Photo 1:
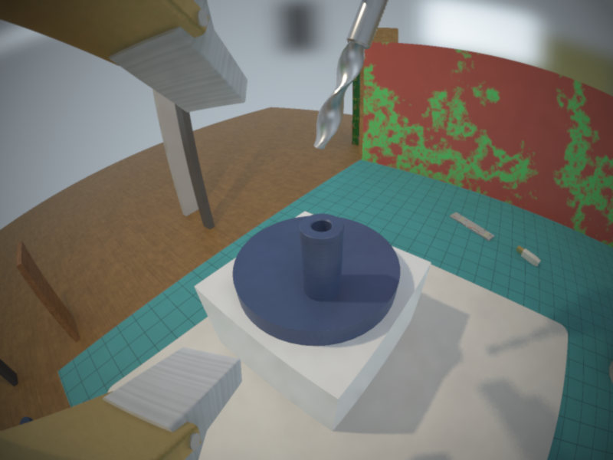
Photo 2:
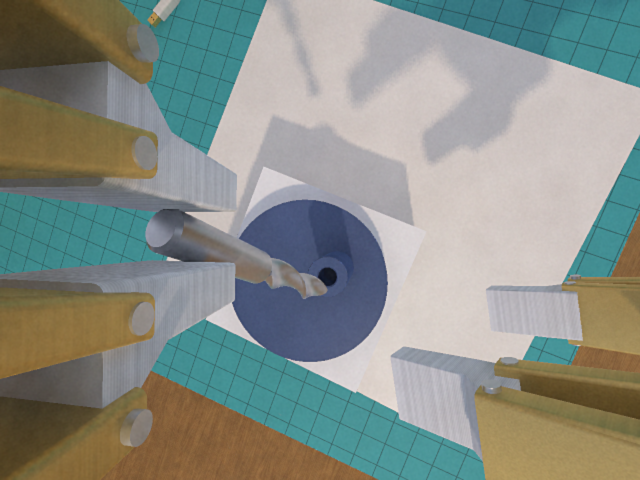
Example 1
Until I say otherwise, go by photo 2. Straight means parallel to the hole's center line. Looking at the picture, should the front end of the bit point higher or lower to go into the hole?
higher
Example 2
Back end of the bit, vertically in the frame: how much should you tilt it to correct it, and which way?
18°, down
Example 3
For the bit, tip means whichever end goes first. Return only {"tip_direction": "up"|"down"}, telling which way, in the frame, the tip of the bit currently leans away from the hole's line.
{"tip_direction": "down"}
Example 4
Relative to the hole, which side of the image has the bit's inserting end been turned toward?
Right
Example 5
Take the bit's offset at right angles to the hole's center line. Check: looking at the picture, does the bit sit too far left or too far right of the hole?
Too far right
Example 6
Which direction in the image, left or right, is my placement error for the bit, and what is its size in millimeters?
Right, 2 mm
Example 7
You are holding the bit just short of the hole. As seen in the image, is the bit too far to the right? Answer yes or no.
Yes
